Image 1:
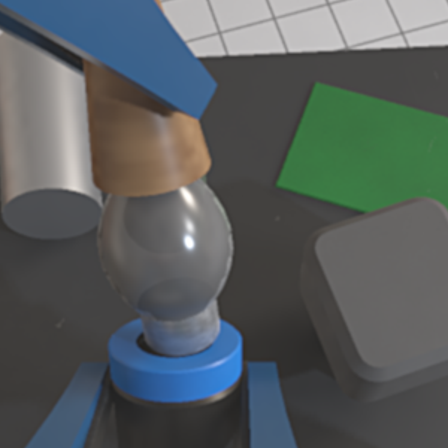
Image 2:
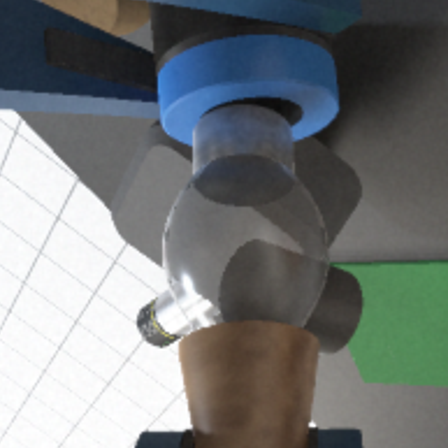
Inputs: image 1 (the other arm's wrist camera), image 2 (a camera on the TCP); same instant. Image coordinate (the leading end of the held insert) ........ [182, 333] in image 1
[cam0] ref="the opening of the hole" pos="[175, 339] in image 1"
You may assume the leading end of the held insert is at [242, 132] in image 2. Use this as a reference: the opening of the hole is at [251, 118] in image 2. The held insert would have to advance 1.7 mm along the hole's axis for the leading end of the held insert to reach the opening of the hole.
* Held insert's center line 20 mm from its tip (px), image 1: [167, 252]
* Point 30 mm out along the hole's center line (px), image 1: [168, 202]
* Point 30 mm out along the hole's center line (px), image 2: [273, 301]
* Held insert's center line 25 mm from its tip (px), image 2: [246, 273]
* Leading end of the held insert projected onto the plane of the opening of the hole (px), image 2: [241, 121]
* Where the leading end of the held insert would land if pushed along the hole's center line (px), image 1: [183, 340]

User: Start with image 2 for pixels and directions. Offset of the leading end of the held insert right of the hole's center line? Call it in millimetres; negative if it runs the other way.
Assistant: -1.6

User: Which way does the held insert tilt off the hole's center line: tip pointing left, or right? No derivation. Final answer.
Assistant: Right

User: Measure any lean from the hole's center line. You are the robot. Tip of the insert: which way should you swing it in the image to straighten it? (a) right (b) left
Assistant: b

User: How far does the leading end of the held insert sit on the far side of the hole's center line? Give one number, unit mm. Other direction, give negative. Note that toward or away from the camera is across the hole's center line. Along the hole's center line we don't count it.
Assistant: +1.0

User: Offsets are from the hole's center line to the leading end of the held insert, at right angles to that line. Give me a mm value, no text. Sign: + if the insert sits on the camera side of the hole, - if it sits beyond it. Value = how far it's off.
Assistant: -1.0

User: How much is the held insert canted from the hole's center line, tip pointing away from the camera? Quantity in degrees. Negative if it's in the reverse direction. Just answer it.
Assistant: +12

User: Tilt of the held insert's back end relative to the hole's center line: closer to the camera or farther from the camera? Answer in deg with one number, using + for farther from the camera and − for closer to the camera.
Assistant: -12
